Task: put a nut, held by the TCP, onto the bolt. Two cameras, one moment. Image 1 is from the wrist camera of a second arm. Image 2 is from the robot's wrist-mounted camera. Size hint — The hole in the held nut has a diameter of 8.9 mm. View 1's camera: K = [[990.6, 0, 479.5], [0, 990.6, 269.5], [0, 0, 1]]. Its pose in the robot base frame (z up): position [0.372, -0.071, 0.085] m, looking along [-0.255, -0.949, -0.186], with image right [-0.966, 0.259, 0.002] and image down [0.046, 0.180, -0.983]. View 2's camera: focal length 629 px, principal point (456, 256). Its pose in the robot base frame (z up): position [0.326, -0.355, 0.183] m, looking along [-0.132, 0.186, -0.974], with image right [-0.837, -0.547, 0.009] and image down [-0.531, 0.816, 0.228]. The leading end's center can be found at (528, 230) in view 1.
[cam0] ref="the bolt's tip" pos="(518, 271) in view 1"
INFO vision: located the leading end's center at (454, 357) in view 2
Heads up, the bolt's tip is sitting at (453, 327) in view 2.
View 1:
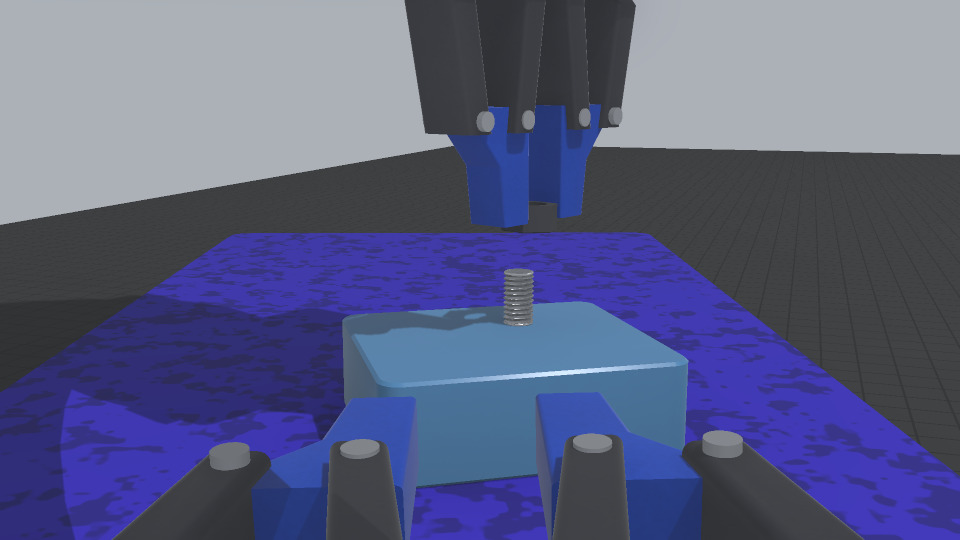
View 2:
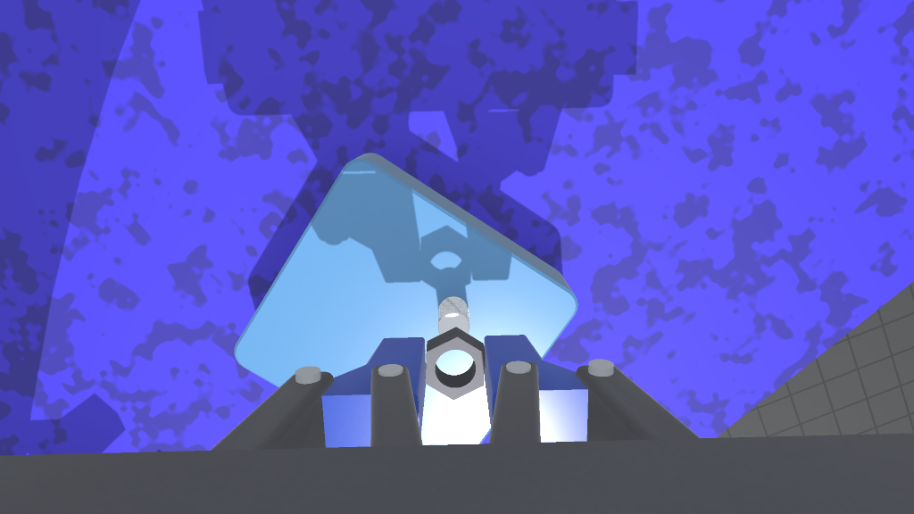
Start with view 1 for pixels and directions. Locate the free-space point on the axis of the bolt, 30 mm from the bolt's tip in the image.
(519, 154)
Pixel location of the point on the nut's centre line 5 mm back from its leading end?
(529, 210)
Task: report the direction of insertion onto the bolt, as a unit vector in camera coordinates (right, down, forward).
[0.00, 0.98, 0.19]
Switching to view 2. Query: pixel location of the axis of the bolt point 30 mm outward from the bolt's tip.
(454, 378)
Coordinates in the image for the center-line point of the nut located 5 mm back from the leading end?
(455, 365)
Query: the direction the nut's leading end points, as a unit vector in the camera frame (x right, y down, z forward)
[-0.04, -0.23, 0.97]
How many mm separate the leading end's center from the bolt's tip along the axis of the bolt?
11.0 mm
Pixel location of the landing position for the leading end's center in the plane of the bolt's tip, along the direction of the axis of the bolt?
(454, 339)
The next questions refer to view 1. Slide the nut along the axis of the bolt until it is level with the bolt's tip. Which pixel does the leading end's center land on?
(528, 272)
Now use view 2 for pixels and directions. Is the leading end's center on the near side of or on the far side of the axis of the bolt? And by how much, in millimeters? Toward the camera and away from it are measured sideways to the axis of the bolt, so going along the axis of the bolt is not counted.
Far side, 3.2 mm
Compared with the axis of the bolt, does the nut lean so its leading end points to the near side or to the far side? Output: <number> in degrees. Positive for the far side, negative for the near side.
0
